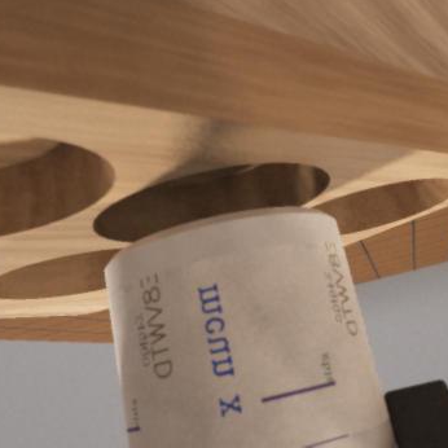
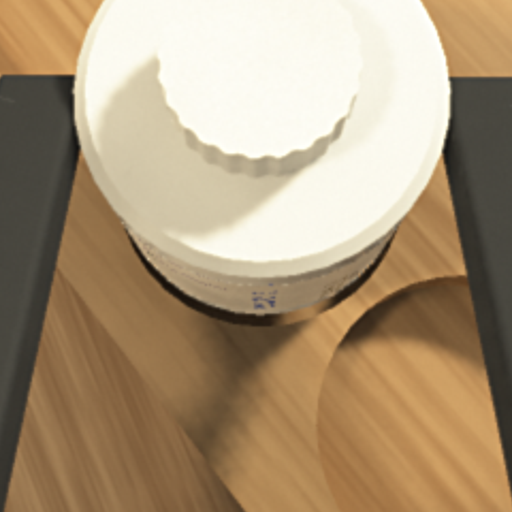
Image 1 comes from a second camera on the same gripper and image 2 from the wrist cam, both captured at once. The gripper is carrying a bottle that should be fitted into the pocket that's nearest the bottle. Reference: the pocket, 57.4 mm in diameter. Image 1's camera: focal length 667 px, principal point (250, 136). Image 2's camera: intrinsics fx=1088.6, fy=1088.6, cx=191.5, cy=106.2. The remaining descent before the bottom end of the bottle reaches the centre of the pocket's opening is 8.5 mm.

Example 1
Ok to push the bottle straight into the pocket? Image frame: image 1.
Yes. It's lined up and straight, so guide it straight in.
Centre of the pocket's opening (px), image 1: (213, 207)
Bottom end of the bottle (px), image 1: (221, 242)
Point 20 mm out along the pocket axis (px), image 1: (230, 290)
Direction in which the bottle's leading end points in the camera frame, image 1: [-0.21, -0.91, 0.35]
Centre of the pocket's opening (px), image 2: (259, 181)
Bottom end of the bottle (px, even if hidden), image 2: (259, 172)
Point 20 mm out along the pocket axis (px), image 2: (259, 158)
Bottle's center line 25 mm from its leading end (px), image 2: (259, 139)
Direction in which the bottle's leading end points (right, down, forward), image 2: [0.06, 0.28, 0.96]
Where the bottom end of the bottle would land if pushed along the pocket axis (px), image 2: (259, 181)
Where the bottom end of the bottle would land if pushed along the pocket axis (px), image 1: (214, 207)
